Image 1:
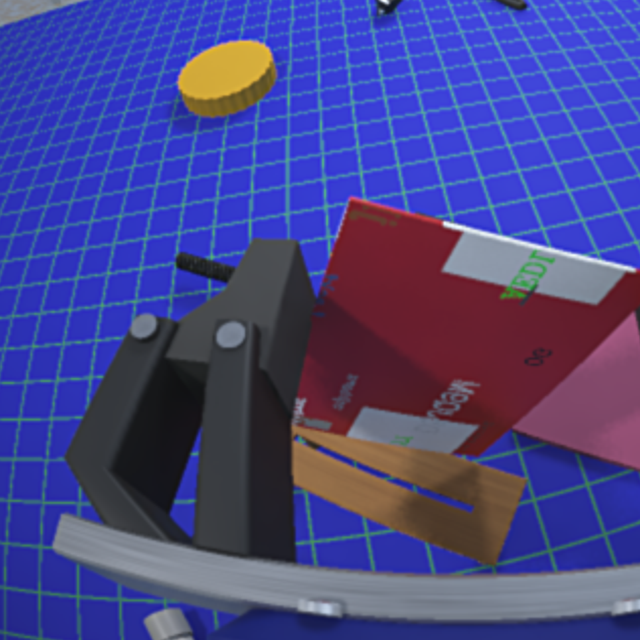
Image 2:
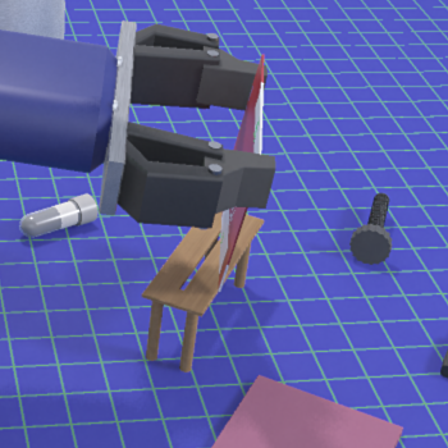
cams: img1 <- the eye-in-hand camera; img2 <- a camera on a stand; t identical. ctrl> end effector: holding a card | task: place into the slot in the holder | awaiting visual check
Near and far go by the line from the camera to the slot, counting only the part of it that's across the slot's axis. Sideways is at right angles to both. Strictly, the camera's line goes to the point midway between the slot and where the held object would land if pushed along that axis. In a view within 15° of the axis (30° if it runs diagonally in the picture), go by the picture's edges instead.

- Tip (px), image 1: (381, 441)
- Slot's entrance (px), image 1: (378, 473)
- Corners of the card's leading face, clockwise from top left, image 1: (285, 420), (473, 453), (473, 456), (284, 423)
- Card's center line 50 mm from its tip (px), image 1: (444, 355)
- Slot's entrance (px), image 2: (205, 255)
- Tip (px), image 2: (221, 236)
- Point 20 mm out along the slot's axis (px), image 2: (210, 216)
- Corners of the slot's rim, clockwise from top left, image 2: (224, 224), (229, 225), (184, 289), (179, 288)
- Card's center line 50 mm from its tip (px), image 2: (243, 166)
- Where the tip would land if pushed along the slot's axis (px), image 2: (218, 260)
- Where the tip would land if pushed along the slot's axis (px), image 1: (389, 455)
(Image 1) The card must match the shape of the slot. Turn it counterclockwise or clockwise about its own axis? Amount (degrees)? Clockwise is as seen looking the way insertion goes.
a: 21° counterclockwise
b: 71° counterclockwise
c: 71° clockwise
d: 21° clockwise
d
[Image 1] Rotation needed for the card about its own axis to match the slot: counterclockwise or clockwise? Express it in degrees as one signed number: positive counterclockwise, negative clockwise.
-21
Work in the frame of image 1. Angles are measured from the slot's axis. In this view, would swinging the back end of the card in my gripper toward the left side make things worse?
No
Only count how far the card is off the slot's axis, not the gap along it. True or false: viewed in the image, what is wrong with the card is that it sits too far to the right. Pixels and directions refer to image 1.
True
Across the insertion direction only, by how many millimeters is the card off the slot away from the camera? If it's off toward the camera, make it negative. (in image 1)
+3.4 mm
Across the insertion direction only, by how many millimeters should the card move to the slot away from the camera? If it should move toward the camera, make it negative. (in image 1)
-3.4 mm
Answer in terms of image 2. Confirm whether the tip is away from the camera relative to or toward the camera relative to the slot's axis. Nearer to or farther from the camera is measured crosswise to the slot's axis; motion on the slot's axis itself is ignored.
Toward
